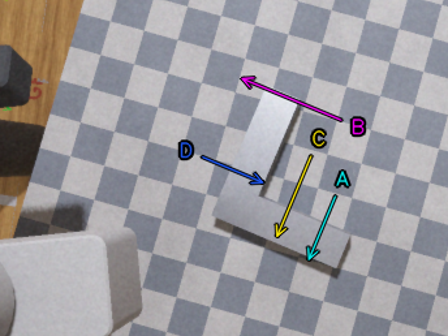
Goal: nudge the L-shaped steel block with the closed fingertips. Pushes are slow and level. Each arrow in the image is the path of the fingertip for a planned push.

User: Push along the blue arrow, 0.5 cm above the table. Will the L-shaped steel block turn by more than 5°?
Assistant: No.

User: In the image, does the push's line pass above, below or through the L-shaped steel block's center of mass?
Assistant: Through it

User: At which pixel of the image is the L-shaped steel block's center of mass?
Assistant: (274, 188)
